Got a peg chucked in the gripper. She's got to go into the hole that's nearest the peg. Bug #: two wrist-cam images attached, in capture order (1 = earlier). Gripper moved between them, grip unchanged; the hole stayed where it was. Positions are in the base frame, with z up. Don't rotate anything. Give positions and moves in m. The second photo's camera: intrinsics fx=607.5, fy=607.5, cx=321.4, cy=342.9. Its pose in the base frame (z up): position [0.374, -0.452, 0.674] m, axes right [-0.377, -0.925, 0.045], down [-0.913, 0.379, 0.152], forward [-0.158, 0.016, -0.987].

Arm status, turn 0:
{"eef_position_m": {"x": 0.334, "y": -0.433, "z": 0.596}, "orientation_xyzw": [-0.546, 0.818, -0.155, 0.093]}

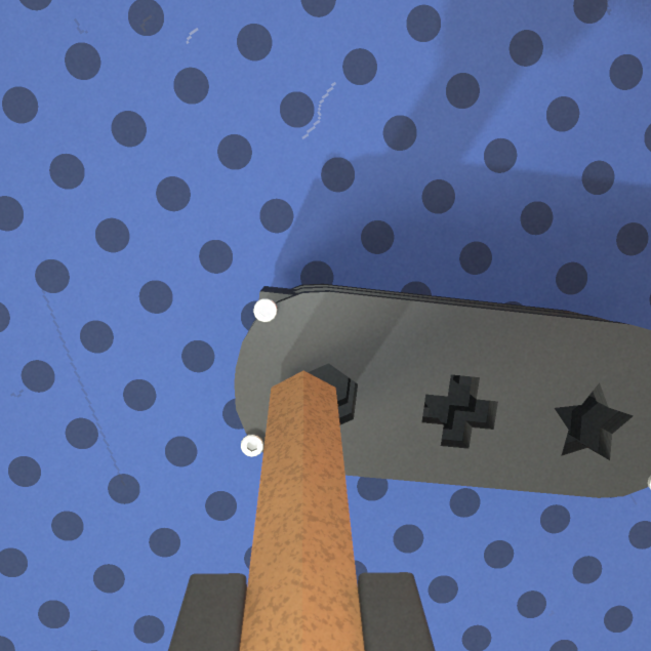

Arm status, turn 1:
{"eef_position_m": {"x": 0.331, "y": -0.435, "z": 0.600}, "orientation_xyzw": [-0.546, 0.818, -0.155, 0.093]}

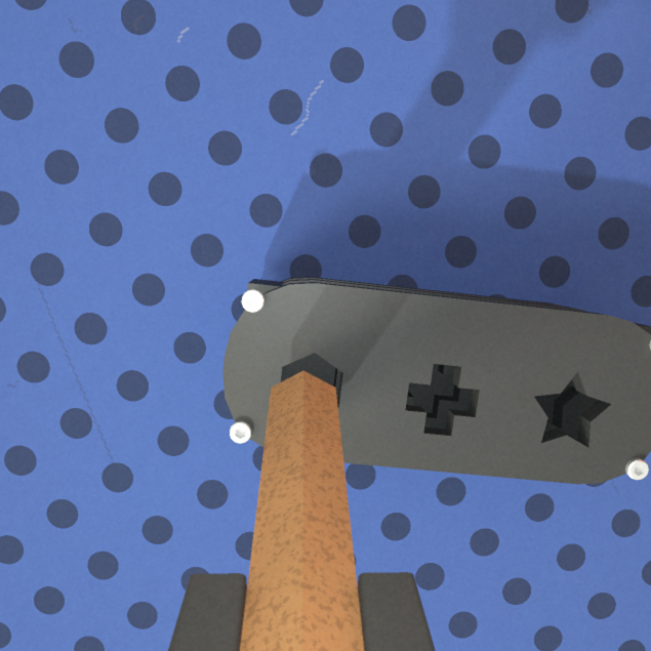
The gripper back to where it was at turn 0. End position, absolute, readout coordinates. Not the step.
{"x": 0.334, "y": -0.433, "z": 0.596}

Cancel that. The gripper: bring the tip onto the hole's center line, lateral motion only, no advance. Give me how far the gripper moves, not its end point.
{"x": 0.001, "y": -0.002, "z": 0.000}
